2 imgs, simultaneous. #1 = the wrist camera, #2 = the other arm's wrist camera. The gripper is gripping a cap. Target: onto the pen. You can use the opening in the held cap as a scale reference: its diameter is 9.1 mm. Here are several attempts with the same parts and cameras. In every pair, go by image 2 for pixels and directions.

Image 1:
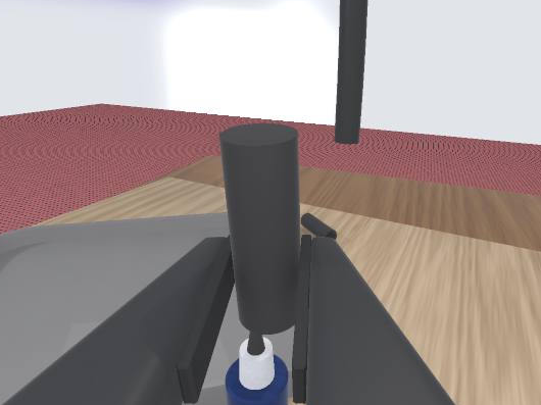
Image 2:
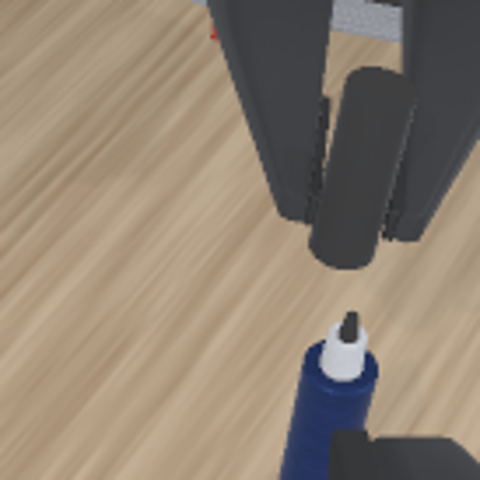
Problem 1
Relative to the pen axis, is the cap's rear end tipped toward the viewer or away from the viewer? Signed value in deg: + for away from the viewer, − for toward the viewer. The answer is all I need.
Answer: 1
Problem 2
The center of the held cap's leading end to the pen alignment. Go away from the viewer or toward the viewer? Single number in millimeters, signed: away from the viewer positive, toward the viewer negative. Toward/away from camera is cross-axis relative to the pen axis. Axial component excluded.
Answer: -6
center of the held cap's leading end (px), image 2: [341, 247]

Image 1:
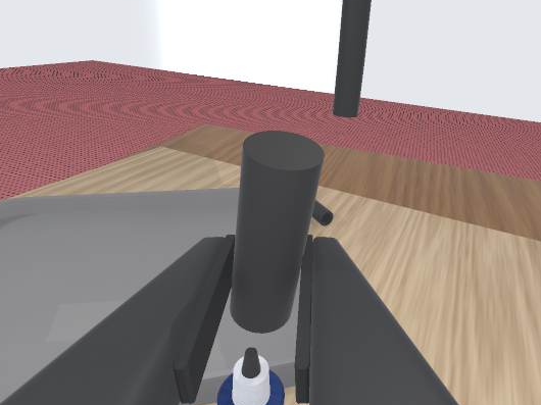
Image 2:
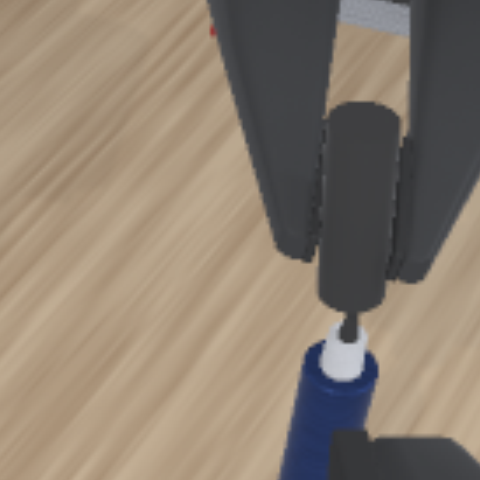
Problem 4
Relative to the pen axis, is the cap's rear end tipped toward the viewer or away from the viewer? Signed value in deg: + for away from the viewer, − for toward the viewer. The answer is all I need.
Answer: 4
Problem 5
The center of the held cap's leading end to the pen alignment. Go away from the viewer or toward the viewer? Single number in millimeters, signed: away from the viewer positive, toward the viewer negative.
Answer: 3
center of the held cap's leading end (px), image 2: [351, 292]

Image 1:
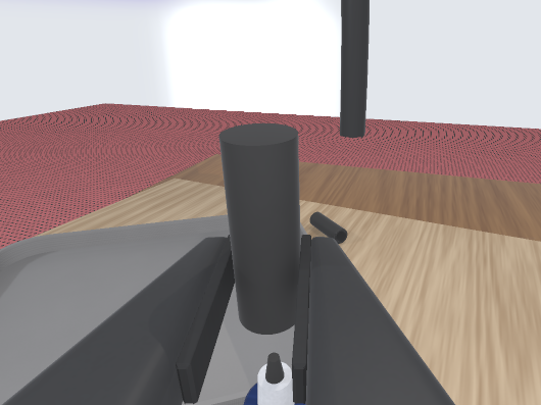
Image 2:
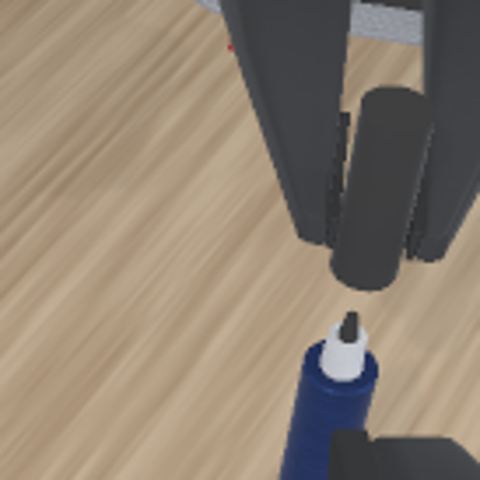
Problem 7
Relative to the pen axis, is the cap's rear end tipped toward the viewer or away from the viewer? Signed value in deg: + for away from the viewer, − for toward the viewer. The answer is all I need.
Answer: 0
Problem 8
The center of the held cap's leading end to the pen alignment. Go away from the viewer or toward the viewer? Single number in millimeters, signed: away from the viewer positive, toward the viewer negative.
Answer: 0
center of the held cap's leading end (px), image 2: [363, 268]
